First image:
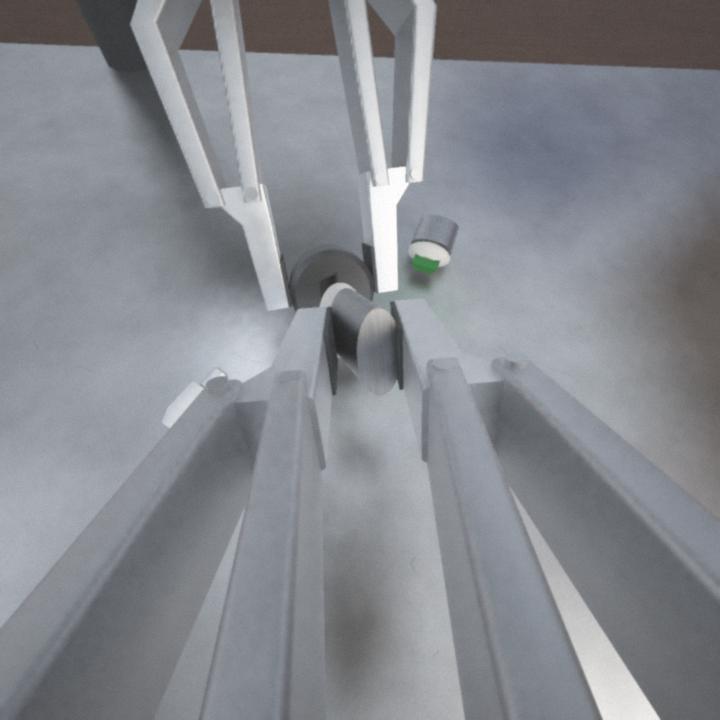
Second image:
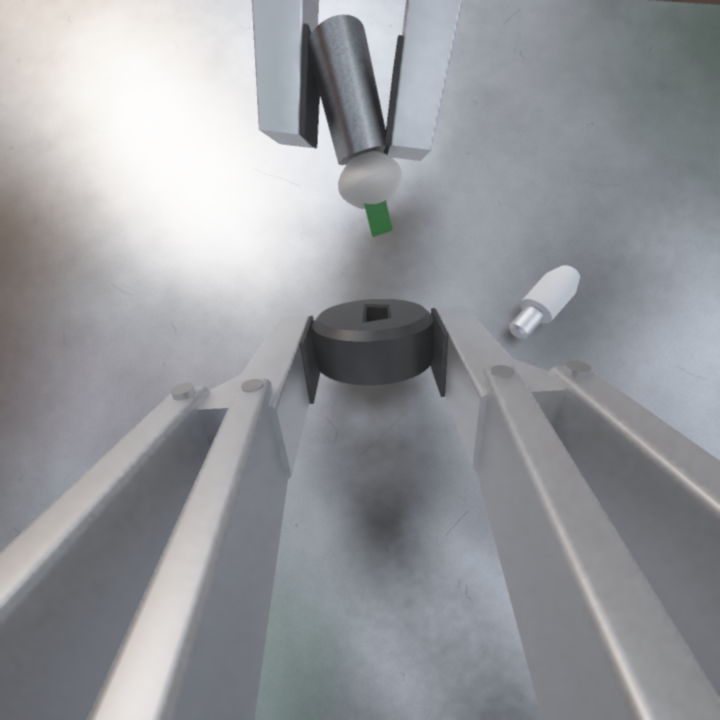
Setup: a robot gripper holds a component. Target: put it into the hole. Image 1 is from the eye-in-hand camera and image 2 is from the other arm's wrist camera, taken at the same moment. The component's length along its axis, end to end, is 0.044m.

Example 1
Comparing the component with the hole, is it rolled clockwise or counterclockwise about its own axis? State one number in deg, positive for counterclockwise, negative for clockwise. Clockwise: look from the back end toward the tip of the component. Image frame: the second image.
+1
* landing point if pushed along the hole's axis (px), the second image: x=384, y=312
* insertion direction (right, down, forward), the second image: [0.07, 0.91, 0.41]
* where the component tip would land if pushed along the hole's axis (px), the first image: x=324, y=293
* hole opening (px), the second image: x=376, y=311
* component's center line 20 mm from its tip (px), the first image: x=349, y=328
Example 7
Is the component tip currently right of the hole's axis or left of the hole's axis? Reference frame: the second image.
right
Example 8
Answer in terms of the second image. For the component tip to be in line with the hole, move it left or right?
left
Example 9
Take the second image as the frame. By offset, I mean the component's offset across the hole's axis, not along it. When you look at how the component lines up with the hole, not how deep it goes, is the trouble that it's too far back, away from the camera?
No
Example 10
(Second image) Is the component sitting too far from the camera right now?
No
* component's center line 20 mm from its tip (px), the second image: x=363, y=154
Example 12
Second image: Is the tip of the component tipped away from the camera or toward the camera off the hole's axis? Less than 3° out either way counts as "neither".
neither
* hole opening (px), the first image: x=330, y=296
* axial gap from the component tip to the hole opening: 24.4 mm
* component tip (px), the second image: x=381, y=231
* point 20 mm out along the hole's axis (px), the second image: x=373, y=247
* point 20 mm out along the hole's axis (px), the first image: x=336, y=311
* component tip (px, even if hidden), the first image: x=331, y=311
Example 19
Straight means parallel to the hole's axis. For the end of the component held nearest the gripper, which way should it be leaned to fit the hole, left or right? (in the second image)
right
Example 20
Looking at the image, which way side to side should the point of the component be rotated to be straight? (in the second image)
Left
